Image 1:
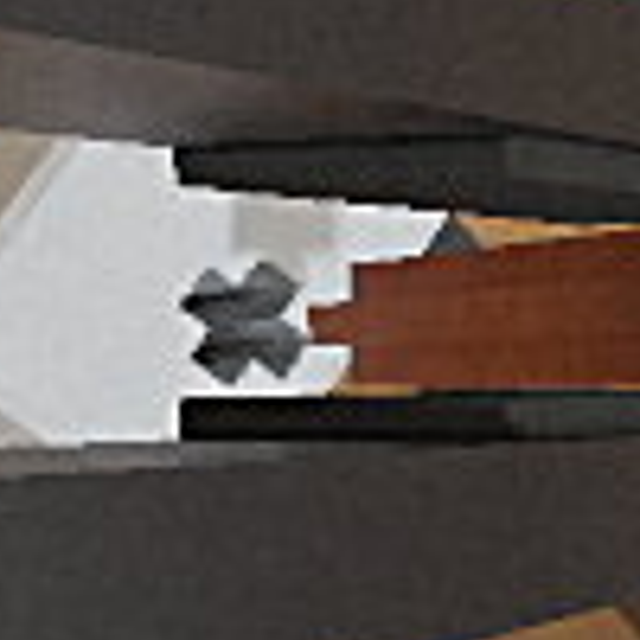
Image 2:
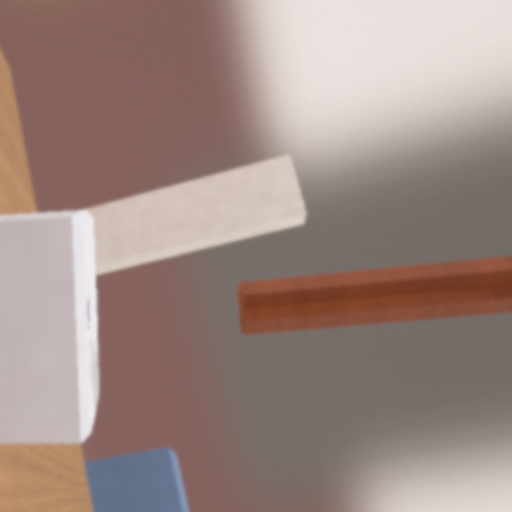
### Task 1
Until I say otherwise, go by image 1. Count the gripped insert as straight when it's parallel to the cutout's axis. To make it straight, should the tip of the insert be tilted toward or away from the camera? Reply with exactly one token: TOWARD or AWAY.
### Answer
TOWARD
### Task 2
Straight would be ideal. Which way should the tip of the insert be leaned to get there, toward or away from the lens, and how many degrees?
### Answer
Toward the lens, 3°
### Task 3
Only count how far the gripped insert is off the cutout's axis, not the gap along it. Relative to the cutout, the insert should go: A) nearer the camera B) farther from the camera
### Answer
A
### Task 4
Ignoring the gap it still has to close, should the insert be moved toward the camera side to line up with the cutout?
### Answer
Yes
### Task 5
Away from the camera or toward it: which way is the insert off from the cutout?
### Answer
away
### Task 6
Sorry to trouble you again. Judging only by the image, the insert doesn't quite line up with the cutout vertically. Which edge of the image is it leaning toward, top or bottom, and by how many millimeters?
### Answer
Bottom, 2 mm
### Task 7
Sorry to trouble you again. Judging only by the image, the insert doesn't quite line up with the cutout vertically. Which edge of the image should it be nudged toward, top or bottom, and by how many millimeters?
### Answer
Top, 2 mm
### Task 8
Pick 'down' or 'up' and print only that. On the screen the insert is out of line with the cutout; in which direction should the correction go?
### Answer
up
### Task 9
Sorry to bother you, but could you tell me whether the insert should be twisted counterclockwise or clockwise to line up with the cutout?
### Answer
Clockwise
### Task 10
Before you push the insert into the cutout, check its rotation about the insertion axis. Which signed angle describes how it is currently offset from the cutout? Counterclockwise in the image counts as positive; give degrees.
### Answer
+36°
